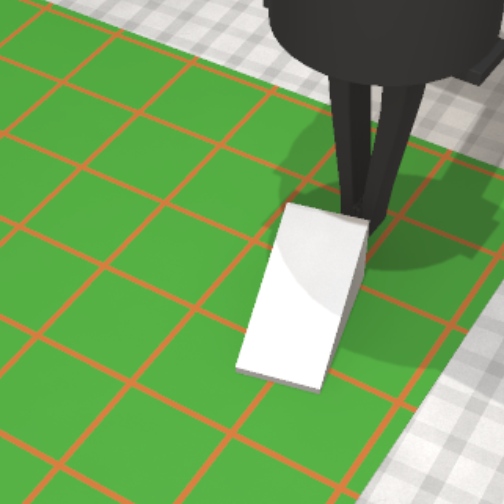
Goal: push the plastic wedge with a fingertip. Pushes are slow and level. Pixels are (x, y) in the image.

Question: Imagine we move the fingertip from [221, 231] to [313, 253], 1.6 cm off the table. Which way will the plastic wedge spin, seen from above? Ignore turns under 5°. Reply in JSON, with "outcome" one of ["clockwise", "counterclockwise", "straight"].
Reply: {"outcome": "clockwise"}
